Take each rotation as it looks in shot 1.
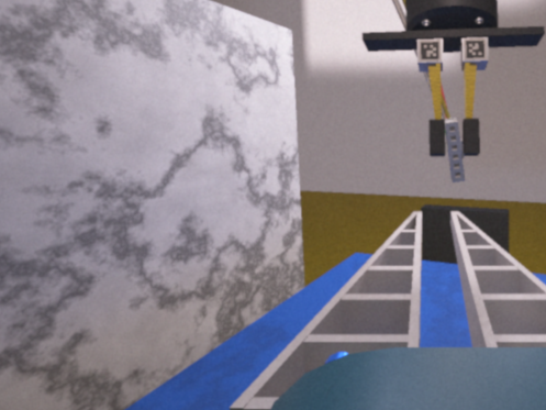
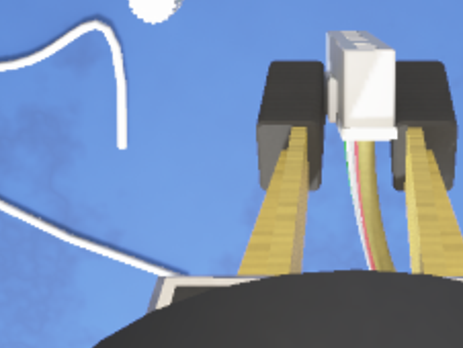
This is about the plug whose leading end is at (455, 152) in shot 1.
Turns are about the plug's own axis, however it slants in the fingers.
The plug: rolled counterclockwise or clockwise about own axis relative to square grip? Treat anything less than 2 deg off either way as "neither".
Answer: Counterclockwise
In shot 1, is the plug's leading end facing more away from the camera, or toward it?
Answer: Toward
